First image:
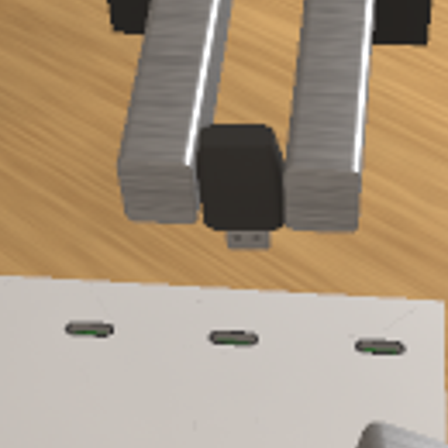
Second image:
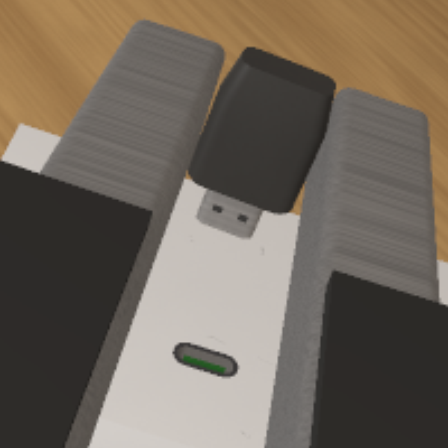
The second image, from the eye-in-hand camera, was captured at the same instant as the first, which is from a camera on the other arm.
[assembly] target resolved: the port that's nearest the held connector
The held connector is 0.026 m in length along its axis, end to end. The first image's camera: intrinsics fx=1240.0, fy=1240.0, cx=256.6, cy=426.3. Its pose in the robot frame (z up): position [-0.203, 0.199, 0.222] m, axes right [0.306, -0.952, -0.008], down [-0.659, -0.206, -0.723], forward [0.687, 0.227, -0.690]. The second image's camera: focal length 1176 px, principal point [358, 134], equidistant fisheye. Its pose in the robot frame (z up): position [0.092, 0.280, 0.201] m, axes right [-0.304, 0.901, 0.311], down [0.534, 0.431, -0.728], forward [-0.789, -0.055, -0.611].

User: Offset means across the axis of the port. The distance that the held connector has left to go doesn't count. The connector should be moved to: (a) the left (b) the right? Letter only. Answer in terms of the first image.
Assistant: a
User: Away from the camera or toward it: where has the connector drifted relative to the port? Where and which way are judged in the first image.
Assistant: Toward it
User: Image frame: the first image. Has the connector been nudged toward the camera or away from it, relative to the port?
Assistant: Toward it
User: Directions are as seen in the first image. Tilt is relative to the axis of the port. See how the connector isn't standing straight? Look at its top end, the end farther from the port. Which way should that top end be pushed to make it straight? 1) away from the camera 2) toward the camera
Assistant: 1
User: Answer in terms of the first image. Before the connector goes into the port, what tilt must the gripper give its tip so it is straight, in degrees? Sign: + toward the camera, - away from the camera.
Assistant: +9°
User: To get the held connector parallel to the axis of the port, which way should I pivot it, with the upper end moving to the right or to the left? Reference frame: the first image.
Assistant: Right
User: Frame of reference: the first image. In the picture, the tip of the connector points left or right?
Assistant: right
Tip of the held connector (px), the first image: [249, 246]
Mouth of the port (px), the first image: [233, 338]
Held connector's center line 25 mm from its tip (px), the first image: [236, 140]
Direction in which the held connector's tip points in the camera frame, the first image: [0.08, 0.60, 0.80]
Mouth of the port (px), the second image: [205, 360]
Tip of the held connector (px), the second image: [223, 227]
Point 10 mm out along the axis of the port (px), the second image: [220, 319]
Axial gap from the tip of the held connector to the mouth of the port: 25 mm
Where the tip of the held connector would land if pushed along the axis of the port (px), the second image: [185, 337]
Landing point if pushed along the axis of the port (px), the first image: [250, 349]
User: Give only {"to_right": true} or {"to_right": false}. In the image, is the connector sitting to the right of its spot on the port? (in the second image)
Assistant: {"to_right": false}
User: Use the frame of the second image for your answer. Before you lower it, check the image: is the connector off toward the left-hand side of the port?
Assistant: Yes
